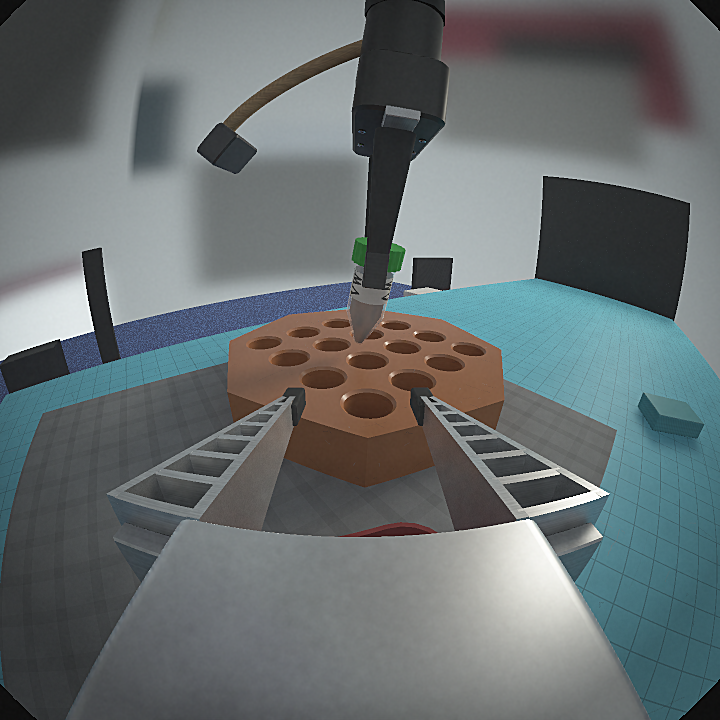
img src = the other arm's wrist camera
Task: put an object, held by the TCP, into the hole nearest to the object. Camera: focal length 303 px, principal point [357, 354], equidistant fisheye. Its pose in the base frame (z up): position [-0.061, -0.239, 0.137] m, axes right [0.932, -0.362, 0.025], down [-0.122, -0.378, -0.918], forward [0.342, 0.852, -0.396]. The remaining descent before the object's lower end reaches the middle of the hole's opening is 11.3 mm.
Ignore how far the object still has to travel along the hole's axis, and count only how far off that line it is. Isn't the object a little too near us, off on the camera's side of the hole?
No
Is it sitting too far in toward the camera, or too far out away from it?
Too far out away from it
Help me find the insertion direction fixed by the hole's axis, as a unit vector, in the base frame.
[0.00, 0.00, -1.00]
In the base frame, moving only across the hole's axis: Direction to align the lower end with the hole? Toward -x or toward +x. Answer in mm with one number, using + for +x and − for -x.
3.2
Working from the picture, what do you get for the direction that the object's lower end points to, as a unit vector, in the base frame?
[-0.09, 0.21, -0.97]
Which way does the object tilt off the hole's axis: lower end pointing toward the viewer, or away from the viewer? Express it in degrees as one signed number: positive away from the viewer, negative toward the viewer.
9.2
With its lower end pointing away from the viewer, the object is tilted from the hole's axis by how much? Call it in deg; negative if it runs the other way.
9.2
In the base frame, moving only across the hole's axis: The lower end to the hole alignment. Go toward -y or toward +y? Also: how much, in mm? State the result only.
11.8 mm -y
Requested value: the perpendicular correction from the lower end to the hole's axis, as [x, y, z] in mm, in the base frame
[3.2, -11.8, 0.0]
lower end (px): [358, 341]
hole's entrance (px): [367, 359]
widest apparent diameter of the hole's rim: 38 px
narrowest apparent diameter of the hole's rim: 16 px
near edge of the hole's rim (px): [367, 368]
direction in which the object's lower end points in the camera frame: [-0.19, 0.82, 0.53]
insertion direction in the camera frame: [-0.03, 0.92, 0.40]
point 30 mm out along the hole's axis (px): [368, 323]
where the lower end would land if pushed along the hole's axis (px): [358, 354]
